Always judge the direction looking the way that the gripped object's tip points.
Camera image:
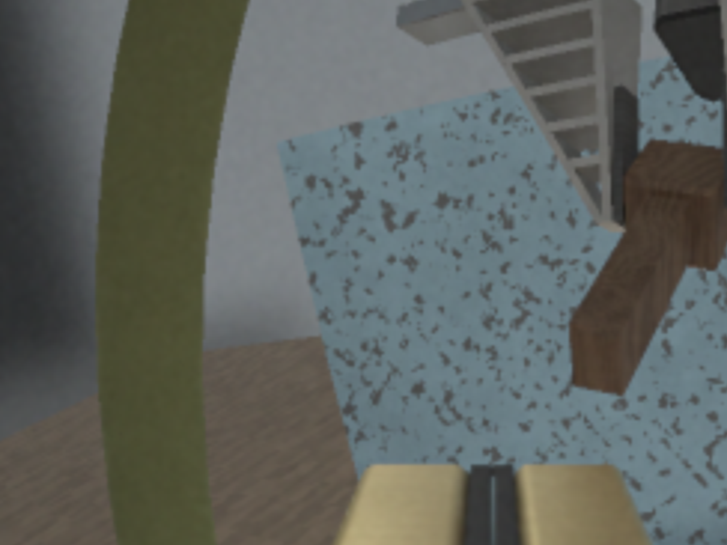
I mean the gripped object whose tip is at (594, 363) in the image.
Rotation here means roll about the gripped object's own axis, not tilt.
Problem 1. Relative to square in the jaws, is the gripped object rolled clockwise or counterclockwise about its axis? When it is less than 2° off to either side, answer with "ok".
counterclockwise
